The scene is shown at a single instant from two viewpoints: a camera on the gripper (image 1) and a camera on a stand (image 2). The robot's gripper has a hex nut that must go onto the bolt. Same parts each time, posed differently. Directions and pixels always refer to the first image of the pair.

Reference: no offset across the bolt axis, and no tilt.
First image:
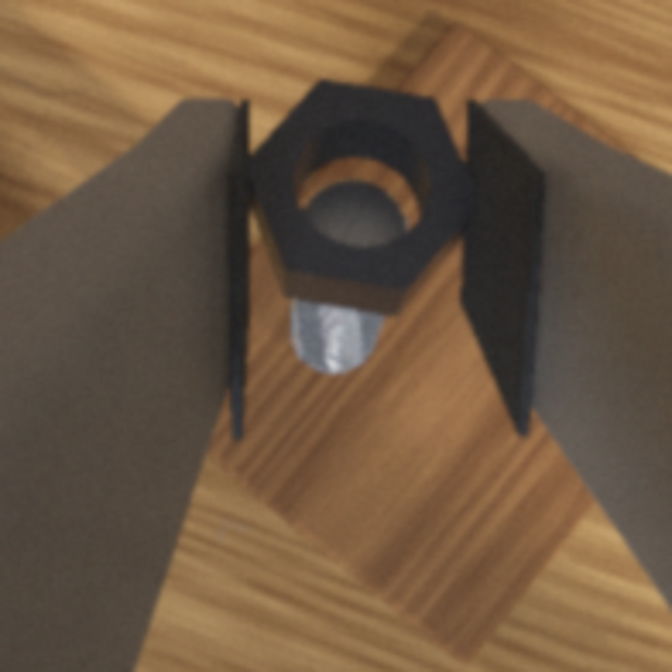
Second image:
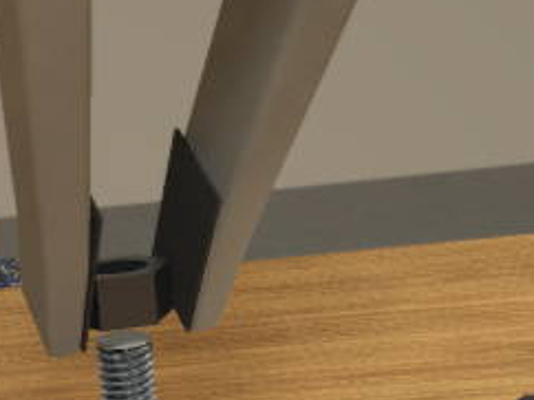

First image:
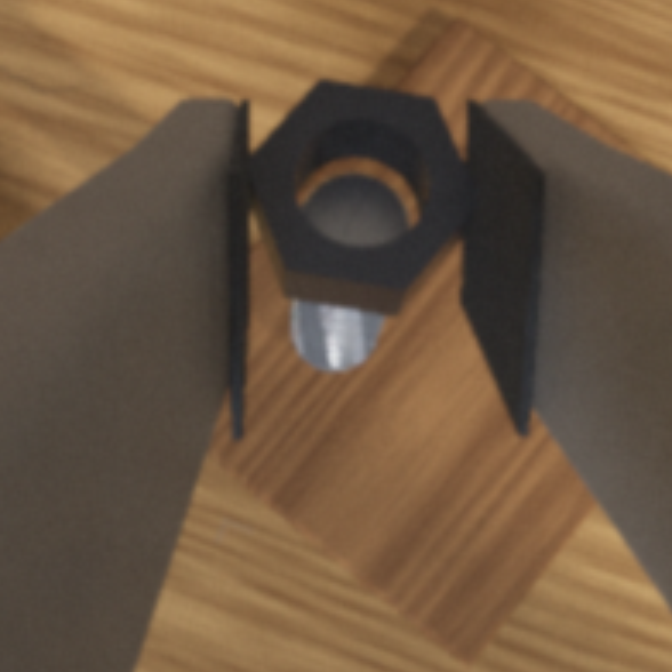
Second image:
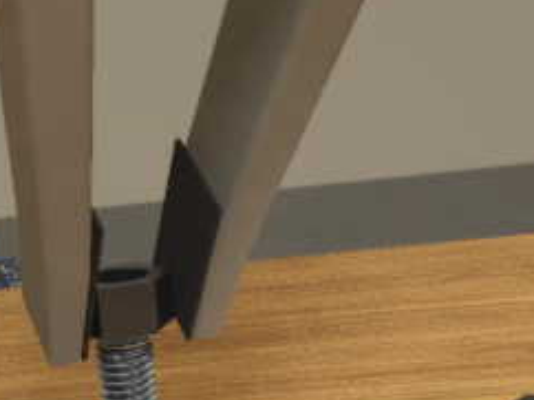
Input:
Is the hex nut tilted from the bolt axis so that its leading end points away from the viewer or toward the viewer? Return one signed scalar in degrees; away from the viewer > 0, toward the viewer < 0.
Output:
0.1
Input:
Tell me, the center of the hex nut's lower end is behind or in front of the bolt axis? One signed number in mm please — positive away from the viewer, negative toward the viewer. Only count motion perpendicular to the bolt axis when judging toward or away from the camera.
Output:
-0.1
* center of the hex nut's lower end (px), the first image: (355, 216)
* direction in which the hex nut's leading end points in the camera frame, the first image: [0.00, 0.32, 0.95]

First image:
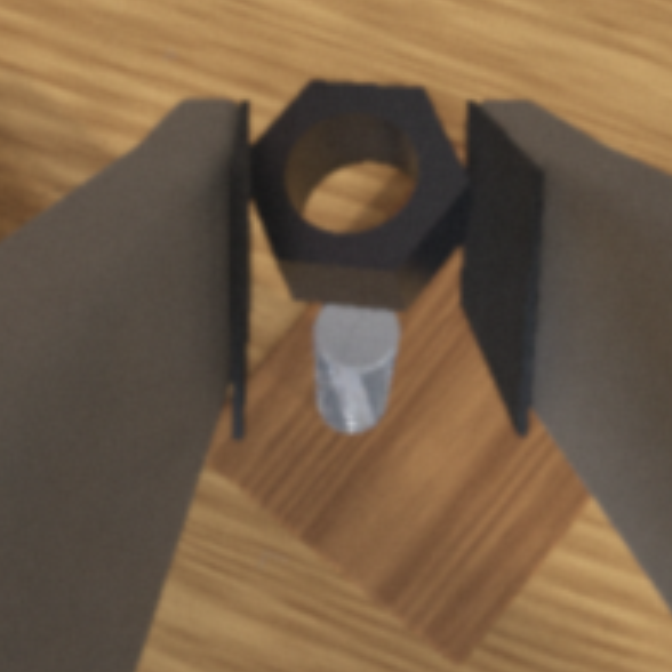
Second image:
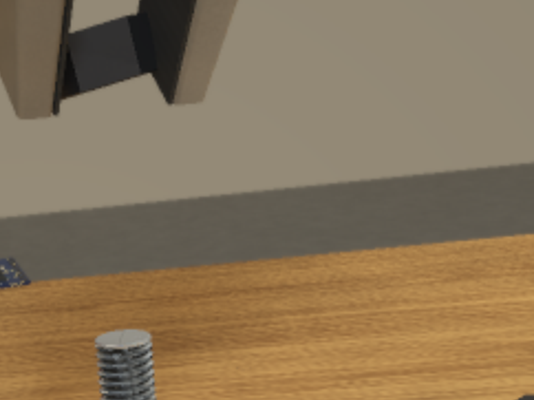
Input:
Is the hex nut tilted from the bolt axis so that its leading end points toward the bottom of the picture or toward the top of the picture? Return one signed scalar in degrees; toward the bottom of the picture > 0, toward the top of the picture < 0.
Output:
6.0
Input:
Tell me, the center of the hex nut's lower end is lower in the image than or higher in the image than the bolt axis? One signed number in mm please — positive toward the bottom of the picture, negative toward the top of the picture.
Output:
1.6
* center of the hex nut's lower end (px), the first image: (365, 218)
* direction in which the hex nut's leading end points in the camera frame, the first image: [0.19, 0.43, 0.88]
